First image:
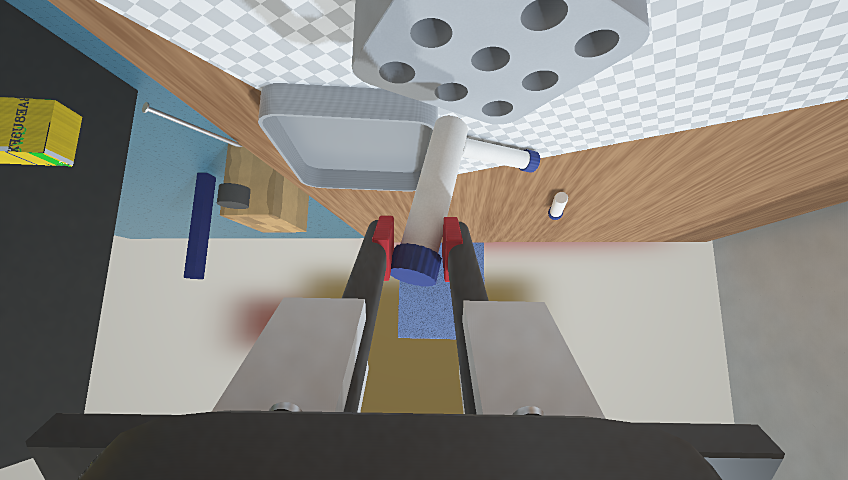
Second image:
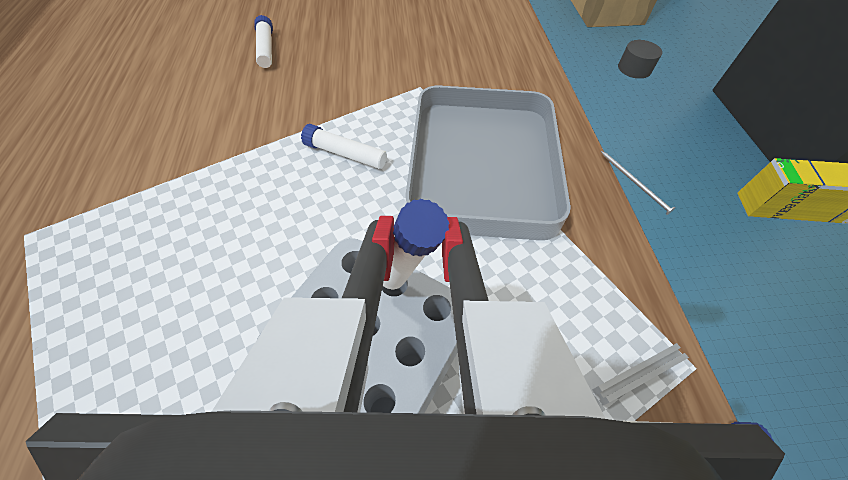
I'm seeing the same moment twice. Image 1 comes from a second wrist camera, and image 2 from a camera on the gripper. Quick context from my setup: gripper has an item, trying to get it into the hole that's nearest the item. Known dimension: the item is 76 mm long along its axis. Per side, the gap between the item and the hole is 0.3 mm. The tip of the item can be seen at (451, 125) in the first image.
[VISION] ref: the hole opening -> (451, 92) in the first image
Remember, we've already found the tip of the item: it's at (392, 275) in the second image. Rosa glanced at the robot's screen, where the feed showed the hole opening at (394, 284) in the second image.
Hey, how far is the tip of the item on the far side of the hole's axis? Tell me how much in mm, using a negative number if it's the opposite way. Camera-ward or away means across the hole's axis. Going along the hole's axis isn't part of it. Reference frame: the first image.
-5
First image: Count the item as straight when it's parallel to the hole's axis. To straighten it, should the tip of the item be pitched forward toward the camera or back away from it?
The tip should be pitched forward toward the camera.
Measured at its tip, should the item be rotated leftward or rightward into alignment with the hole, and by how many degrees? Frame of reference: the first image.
Leftward, 12°
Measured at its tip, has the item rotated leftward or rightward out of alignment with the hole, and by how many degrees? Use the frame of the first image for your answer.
Rightward, 12°
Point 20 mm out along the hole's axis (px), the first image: (450, 130)
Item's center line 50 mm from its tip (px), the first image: (426, 220)
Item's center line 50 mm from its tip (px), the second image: (410, 245)
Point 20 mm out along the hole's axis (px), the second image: (392, 267)
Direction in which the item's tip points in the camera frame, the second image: [-0.23, 0.34, 0.91]
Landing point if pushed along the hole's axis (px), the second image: (393, 291)
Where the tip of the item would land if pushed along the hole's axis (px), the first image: (451, 86)
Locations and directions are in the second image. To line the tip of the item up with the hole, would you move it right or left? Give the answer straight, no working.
Right
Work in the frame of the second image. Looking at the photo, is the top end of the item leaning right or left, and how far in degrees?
Right, 11°
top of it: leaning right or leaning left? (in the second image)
right
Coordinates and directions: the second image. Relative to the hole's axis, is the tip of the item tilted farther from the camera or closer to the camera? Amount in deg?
Farther, 14 degrees
